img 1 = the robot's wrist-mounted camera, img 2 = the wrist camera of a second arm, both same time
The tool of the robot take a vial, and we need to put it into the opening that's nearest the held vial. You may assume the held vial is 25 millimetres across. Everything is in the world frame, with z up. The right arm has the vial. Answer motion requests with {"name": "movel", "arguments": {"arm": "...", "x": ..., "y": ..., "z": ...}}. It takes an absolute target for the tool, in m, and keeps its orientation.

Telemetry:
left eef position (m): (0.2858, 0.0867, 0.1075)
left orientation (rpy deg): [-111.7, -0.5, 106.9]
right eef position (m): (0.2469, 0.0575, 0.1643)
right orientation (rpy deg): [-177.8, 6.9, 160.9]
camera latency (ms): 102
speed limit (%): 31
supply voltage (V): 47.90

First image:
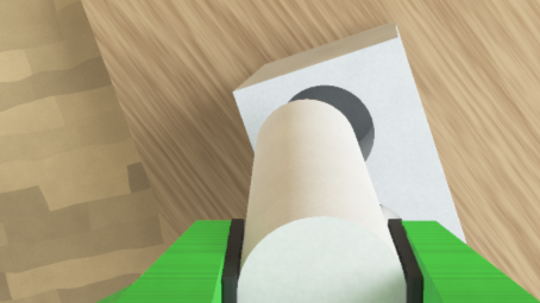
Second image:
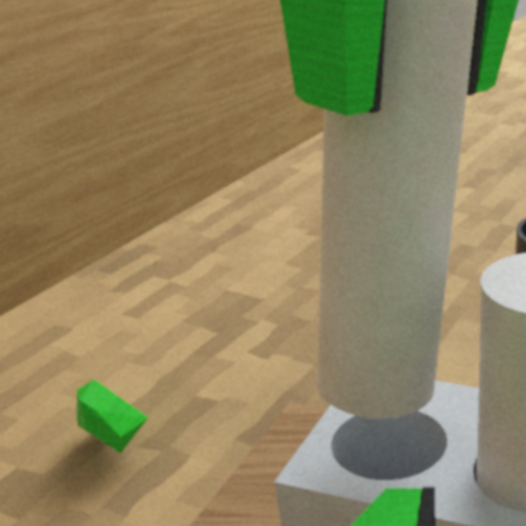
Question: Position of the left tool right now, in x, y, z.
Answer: (0.2858, 0.0867, 0.1075)
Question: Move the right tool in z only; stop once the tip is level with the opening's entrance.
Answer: {"name": "movel", "arguments": {"arm": "right", "x": 0.2469, "y": 0.0575, "z": 0.1477}}
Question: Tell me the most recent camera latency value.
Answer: 102 ms
